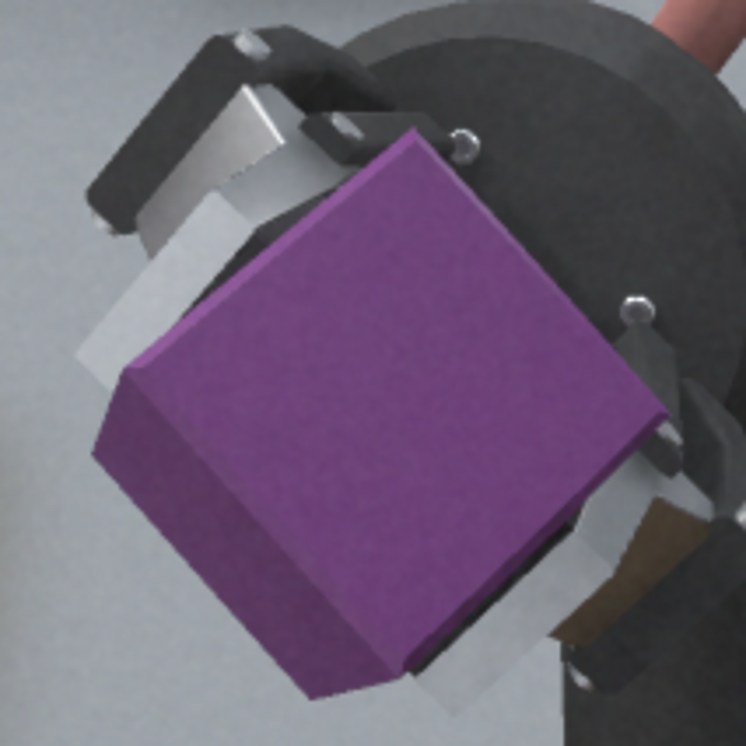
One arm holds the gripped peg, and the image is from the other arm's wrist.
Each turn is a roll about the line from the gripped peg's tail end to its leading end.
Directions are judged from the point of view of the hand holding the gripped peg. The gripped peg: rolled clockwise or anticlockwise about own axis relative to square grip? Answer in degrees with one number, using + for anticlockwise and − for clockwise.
4
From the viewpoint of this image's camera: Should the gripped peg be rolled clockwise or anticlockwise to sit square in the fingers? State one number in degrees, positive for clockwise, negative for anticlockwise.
-4
